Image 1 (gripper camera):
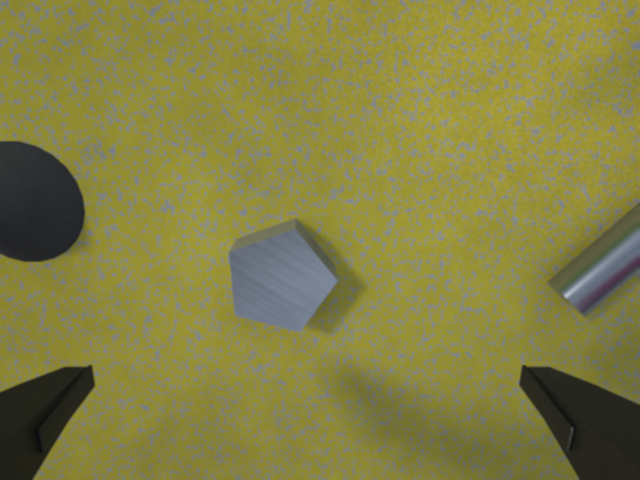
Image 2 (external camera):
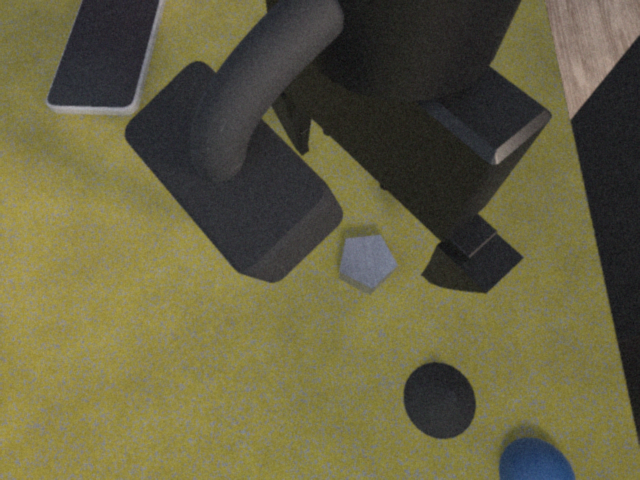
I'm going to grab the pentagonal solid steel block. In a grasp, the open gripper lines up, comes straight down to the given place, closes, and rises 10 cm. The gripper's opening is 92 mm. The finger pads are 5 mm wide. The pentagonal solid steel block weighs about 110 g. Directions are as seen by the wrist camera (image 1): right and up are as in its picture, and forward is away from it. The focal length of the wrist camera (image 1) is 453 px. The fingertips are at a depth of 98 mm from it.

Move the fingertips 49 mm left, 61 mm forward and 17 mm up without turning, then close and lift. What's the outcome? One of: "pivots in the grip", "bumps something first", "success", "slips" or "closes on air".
bumps something first
